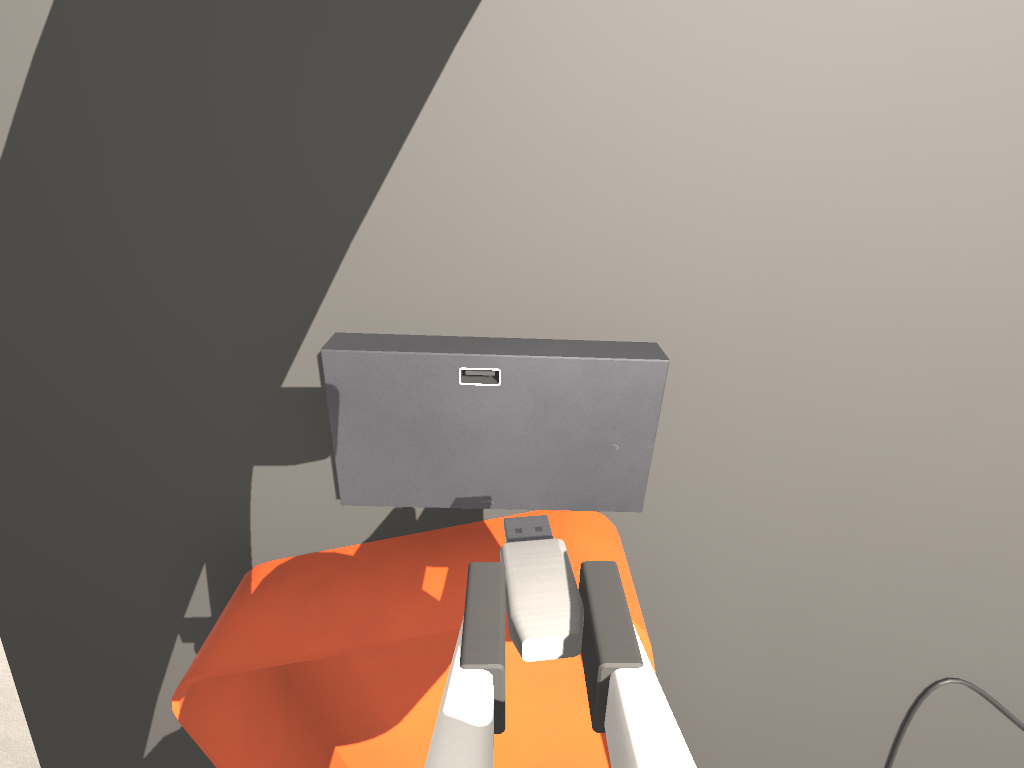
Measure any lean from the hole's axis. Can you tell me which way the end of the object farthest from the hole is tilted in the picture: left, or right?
Right
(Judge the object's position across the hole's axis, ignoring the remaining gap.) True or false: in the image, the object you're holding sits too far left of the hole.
False
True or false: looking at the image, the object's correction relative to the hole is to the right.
False
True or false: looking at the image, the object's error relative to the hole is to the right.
True
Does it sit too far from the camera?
Yes.
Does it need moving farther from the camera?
No.
